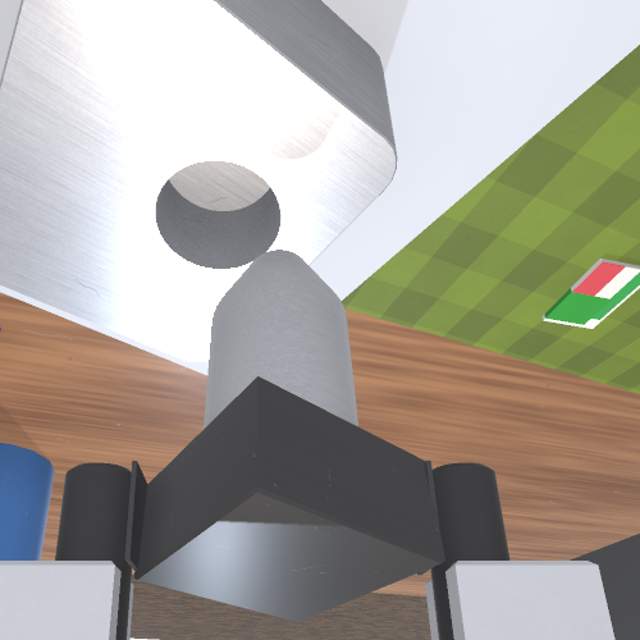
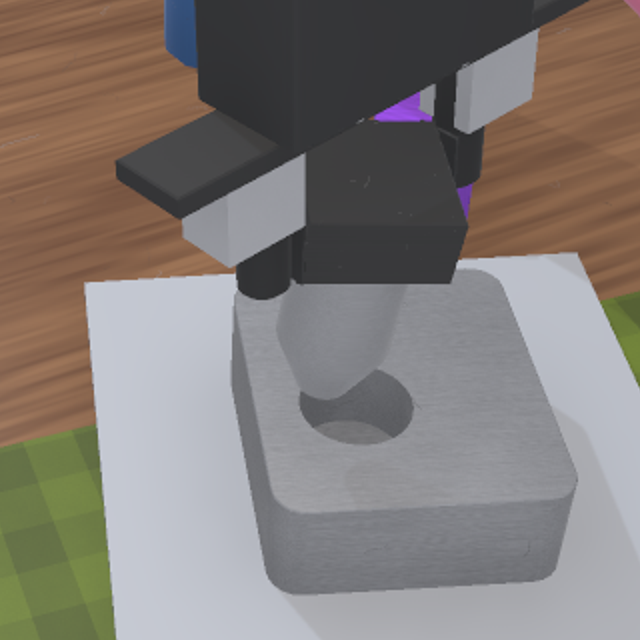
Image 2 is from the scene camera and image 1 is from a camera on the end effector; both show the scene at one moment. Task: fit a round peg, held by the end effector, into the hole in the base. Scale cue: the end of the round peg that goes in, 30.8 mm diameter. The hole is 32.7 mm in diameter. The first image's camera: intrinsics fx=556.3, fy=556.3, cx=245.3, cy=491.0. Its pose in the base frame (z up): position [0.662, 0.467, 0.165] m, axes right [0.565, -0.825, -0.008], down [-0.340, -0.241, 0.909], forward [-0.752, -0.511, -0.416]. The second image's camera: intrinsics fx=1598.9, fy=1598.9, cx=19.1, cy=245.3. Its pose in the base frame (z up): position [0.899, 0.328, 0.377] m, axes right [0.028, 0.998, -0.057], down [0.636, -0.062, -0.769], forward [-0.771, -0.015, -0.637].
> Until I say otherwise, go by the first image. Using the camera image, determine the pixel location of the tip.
(278, 277)
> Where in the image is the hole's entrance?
(218, 220)
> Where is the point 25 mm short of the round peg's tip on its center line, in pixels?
(279, 350)
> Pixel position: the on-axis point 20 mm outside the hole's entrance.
(216, 277)
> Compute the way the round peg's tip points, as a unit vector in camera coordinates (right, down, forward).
[0.02, -0.85, 0.53]
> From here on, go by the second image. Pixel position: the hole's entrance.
(356, 403)
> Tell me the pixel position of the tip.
(322, 378)
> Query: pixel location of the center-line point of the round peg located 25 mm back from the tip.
(337, 317)
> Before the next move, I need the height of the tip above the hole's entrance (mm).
19.8
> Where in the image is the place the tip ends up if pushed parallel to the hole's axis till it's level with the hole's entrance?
(317, 428)
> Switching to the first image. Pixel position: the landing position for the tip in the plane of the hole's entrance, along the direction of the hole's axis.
(276, 220)
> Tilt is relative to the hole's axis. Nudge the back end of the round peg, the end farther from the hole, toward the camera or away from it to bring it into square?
Away from it
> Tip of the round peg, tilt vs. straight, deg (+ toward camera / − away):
-7°
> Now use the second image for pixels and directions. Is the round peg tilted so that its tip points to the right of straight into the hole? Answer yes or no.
no
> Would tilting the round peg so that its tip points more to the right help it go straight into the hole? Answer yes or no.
yes
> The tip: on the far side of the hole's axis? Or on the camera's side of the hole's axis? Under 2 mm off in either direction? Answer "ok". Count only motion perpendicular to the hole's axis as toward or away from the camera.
Camera's side
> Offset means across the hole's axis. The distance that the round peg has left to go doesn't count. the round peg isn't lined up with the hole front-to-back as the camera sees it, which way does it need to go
back, away from the camera
